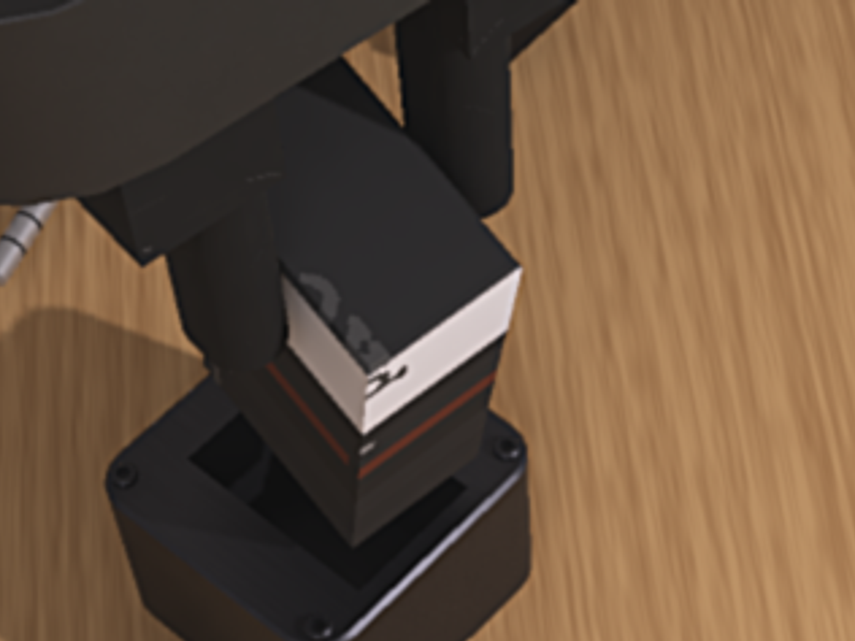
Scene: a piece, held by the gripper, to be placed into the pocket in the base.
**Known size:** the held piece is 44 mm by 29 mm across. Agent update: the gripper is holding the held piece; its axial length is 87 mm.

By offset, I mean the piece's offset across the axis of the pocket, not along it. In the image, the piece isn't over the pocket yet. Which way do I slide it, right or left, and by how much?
Left, 4.3 mm
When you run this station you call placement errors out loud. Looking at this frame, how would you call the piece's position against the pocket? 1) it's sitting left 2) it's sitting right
2
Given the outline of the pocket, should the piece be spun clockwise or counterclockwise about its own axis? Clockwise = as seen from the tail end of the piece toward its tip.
counterclockwise
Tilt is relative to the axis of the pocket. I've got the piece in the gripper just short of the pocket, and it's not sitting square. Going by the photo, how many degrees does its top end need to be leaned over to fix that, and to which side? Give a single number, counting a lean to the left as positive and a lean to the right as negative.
4°
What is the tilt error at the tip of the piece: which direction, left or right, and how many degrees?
Left, 4°
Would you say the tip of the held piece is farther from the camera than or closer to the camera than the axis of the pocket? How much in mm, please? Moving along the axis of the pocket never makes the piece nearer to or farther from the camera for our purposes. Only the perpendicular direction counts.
farther, 3.4 mm
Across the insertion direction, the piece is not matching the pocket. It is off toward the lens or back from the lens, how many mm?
Back from the lens, 3.4 mm.
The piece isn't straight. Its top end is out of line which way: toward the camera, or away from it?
toward
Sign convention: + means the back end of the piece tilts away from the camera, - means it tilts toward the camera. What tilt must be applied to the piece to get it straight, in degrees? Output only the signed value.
+16
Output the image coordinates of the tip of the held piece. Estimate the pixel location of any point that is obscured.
[340, 412]
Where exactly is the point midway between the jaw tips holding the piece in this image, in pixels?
[350, 255]
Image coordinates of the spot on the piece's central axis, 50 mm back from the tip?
[347, 306]
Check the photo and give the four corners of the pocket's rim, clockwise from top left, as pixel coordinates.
[186, 458], [296, 361], [468, 487], [358, 591]
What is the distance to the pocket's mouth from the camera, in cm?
44.7 cm
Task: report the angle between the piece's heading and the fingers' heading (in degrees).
16°
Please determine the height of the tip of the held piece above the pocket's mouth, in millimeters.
13.7 mm
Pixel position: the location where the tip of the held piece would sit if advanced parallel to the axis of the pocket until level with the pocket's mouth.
[346, 454]
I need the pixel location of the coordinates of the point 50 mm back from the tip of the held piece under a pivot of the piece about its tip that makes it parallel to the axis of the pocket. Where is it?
[313, 237]
